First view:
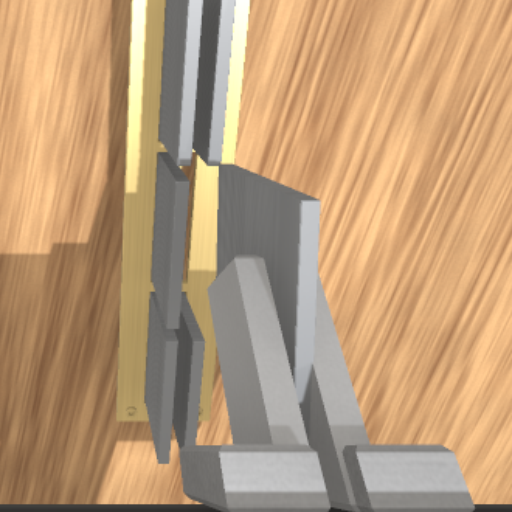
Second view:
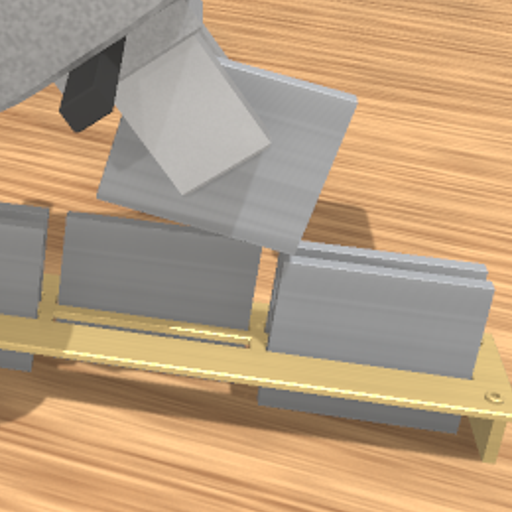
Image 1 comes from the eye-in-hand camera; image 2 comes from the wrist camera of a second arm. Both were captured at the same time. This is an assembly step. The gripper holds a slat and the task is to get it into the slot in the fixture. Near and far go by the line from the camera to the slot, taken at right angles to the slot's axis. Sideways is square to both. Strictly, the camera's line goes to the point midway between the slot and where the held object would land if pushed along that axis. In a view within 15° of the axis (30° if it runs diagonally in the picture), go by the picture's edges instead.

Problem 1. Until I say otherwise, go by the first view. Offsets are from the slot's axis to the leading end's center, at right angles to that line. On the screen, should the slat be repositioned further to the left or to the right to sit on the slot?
It should be repositioned further to the left.
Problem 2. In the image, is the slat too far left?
No
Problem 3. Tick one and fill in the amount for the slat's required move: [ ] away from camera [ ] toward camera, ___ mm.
Away from camera, 5 mm
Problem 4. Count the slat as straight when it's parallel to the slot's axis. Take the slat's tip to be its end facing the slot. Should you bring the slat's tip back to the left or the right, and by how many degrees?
The right, 7°
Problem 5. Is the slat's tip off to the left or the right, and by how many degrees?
The left, 7°
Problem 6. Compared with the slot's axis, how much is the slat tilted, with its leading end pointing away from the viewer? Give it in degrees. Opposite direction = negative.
7
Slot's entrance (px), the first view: (185, 220)
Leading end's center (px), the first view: (223, 250)
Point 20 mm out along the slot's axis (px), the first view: (201, 249)
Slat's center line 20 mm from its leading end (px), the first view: (255, 279)
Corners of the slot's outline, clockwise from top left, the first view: (183, 152), (197, 152), (187, 283), (174, 283)
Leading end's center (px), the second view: (194, 223)
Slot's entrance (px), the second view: (150, 329)
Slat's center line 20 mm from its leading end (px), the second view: (220, 152)
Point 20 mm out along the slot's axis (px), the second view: (160, 260)
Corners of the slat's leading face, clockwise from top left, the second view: (97, 191), (293, 248), (293, 256), (95, 199)
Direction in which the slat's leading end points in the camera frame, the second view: [-0.22, 0.85, 0.48]
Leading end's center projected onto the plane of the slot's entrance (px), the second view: (177, 337)
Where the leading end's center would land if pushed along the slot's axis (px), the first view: (192, 202)
